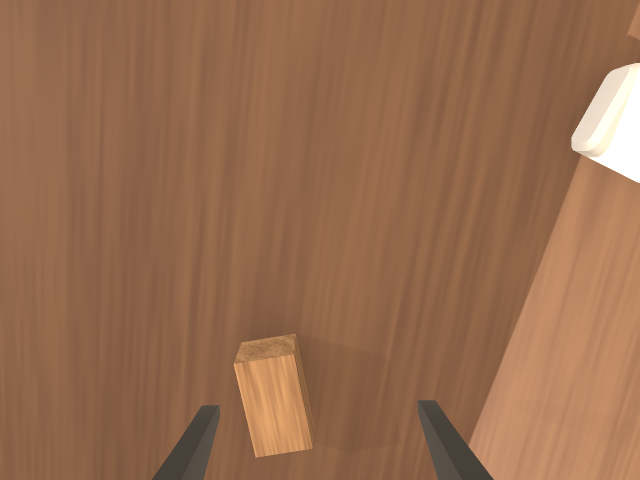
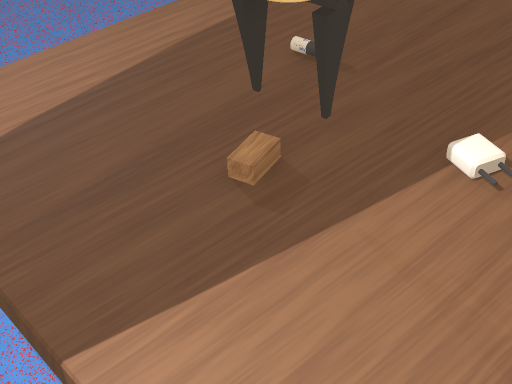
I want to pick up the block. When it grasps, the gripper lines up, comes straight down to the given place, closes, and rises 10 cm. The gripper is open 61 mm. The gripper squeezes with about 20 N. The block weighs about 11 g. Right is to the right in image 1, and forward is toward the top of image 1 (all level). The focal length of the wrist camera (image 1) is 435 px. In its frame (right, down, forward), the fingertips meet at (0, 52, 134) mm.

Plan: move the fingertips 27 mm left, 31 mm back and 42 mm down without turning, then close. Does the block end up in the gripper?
Yes

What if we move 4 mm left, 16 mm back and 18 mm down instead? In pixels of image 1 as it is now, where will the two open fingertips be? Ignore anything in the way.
(222, 420) and (393, 416)

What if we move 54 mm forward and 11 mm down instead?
(218, 231) and (418, 227)

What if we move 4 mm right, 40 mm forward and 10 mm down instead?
(231, 275) and (428, 271)

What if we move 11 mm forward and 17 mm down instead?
(228, 349) and (407, 346)
